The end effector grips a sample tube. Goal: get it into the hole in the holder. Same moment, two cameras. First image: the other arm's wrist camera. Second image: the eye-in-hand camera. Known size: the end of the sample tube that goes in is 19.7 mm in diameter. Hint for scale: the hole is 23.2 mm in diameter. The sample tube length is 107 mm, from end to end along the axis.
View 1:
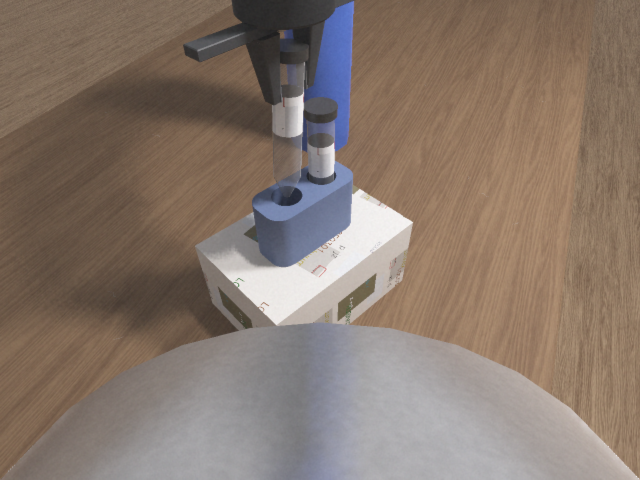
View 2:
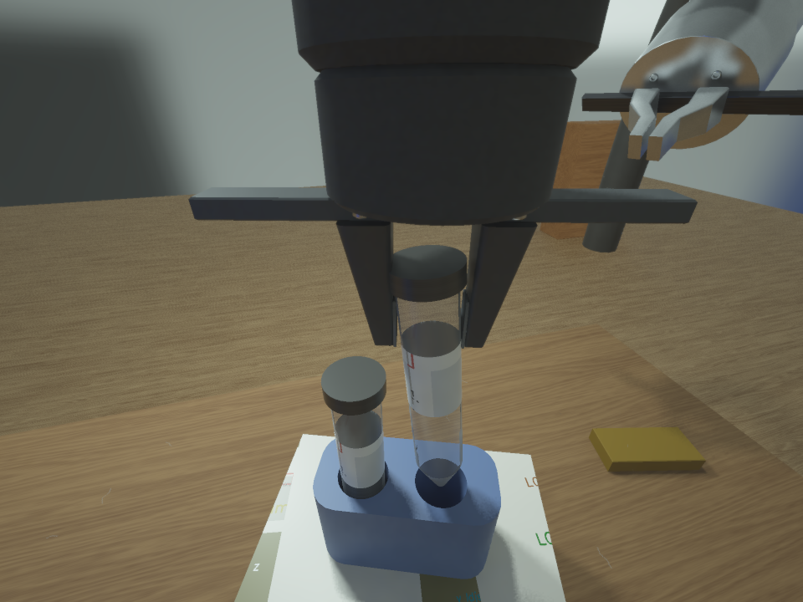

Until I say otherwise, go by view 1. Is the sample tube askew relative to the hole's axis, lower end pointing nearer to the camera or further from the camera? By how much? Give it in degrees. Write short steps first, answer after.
If it were straight, the sample tube would be seen about 50° from end-on
It's seen about 54° from end-on
Its tail end leans 54 - 50 = 4° further from the camera, so its lower end points nearer to the camera
Final answer: nearer, 4°

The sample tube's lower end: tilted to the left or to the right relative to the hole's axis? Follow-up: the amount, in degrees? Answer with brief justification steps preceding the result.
Lower end at [286, 195]
50 mm back along its center line: [287, 134]
If it were straight, that would be at [281, 136]
The difference has a component of 5.8 px to the right
At about 1.51 px/mm, that's 5.8 / 1.51 = 3.8 mm
Its tail end leans asin(3.8 / 50) = 4° that way, so its lower end points to the left
Final answer: left, 4°
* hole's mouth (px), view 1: [286, 195]
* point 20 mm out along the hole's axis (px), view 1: [284, 174]
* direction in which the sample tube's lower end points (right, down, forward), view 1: [-0.06, 0.75, 0.66]
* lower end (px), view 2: [440, 481]
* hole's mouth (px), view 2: [440, 481]
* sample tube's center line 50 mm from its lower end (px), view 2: [435, 402]
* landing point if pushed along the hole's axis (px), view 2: [440, 481]
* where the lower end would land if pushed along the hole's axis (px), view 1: [286, 195]
